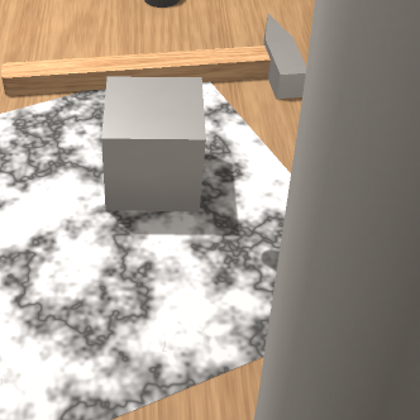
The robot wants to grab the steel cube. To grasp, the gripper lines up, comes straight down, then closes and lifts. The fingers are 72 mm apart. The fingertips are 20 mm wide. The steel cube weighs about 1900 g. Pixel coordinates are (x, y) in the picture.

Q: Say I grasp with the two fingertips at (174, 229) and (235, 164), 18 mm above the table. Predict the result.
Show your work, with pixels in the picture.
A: Way in: clear.
The fingers overlap it by 44 mm from their tips.
They meet a corner or a slope.
That's too steep for friction to hold.
Answer: It slips out as the fingers close.
